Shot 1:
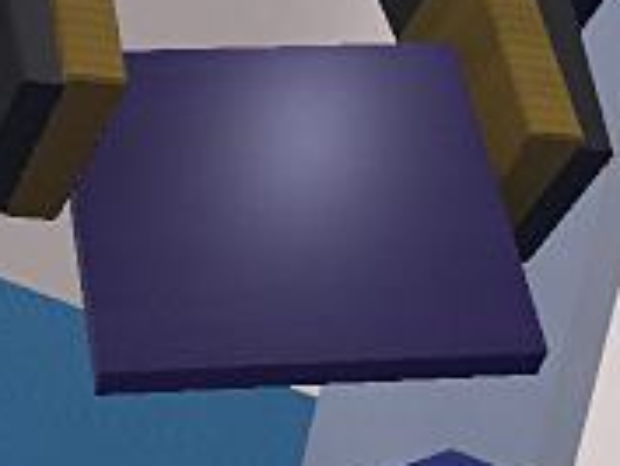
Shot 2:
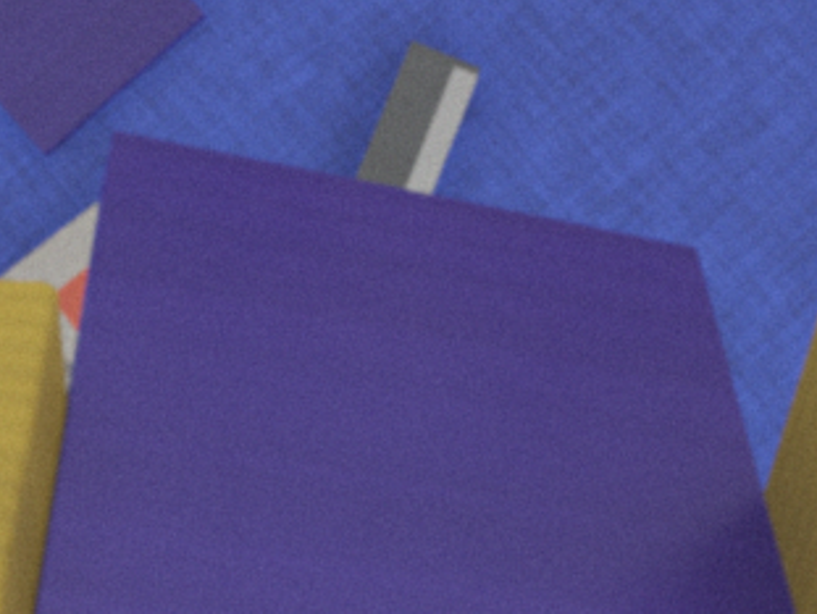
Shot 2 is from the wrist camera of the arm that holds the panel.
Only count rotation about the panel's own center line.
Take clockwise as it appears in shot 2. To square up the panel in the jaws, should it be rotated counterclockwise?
Yes
